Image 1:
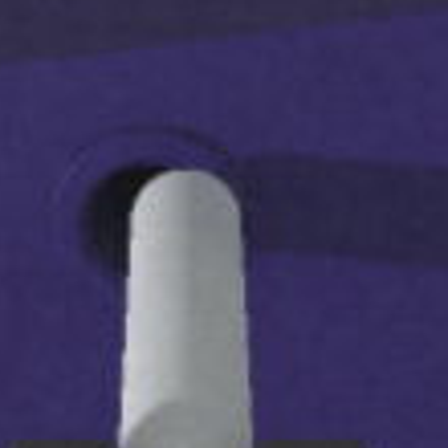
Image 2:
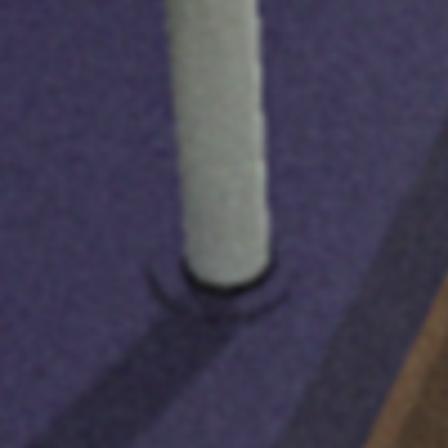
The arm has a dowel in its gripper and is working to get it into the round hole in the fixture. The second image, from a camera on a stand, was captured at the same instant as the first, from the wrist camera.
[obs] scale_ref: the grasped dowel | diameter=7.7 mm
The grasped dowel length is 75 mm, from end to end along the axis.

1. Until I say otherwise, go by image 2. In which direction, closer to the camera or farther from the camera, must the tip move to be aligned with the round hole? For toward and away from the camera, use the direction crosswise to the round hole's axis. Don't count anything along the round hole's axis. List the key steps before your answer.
Image 2: tip at [227, 255], round hole at [224, 261]
Image 1: tip at [186, 221], round hole at [149, 226]
Let g be the gap along the axis, d the offset away from image 2's camera, and s the offset to the right in image 2
s ≈ 0.3 mm
In image 2 it looks 0.6 mm out along the axis: 0.72 g + 0.7 d = 0.6
In image 1 it looks 2.6 mm across the axis (right is positive): -0.82 d - 0.57 s = 2.6
Solving: g = 4.1 mm, d = -3.4 mm
Answer: Farther
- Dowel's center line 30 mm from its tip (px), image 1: [186, 417]
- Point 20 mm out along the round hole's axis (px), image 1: [144, 346]
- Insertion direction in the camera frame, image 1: [0.00, -0.18, 0.98]
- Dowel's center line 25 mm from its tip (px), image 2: [214, 52]
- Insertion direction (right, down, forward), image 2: [-0.04, 0.64, 0.77]
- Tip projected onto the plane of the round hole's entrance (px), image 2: [229, 286]
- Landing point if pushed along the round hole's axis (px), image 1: [186, 198]

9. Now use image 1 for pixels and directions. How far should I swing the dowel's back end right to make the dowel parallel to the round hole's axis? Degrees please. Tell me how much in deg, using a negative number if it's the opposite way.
0

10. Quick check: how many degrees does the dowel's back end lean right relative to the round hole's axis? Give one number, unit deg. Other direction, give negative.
0
